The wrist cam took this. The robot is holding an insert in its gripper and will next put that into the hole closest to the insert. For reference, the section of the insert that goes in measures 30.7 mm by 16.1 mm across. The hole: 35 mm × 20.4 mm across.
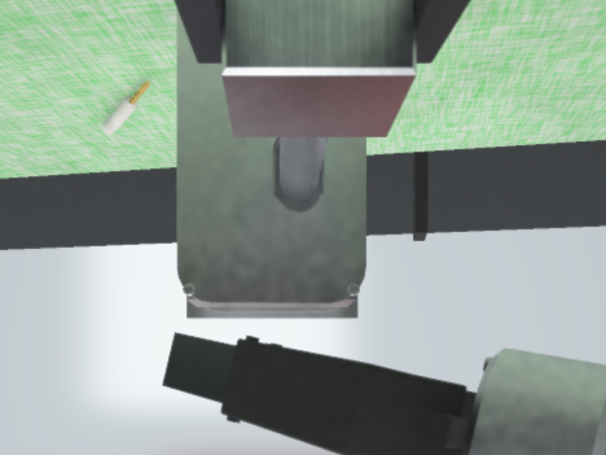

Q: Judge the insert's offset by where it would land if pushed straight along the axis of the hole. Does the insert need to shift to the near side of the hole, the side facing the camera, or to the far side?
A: near
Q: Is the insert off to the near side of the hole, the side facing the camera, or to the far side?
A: far
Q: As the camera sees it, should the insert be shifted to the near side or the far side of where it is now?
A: the near side
